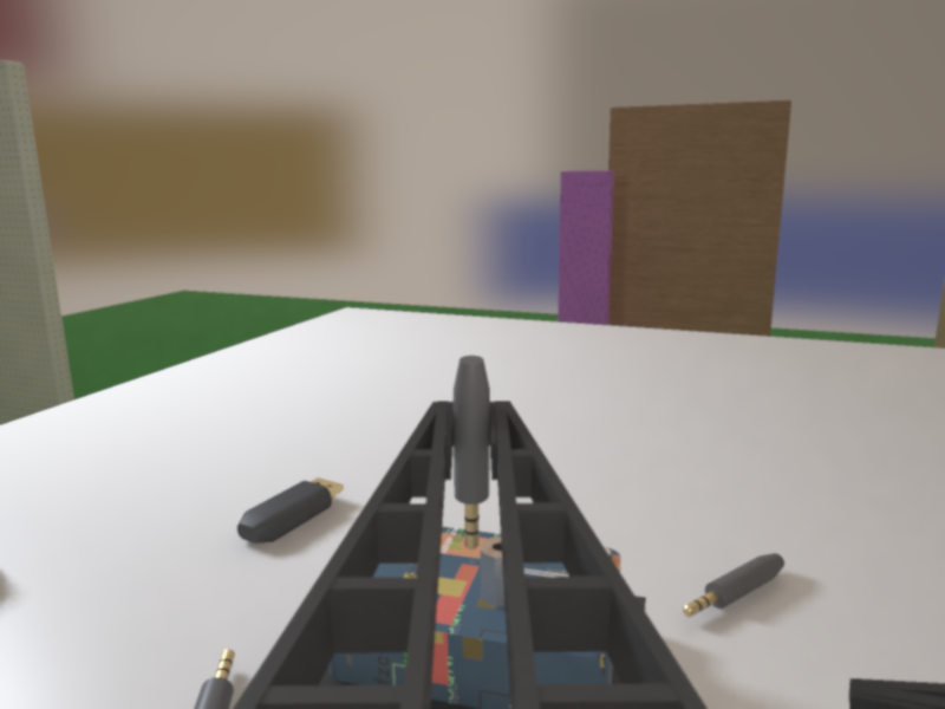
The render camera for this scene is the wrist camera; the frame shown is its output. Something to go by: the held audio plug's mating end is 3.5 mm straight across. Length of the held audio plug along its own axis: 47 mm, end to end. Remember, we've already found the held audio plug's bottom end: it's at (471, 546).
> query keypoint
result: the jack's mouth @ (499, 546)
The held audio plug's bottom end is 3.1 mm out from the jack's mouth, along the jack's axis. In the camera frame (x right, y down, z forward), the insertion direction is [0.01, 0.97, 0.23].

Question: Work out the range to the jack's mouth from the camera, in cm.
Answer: 17.5 cm

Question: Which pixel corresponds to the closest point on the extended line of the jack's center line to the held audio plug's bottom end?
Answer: (499, 535)

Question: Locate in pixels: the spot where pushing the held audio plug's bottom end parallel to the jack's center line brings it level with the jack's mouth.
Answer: (471, 558)

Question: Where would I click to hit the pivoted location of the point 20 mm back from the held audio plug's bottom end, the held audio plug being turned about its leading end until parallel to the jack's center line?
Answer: (470, 467)

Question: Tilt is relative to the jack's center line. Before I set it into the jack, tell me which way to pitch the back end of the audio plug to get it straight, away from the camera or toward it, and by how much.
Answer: Away from the camera by 6°

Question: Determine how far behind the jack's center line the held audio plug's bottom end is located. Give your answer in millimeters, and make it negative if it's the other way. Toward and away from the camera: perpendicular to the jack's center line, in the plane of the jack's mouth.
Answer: -5

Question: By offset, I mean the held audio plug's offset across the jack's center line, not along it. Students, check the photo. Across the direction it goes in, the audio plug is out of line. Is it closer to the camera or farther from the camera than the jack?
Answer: Closer

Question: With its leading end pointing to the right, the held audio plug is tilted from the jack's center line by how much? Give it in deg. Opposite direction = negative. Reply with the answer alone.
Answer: -1
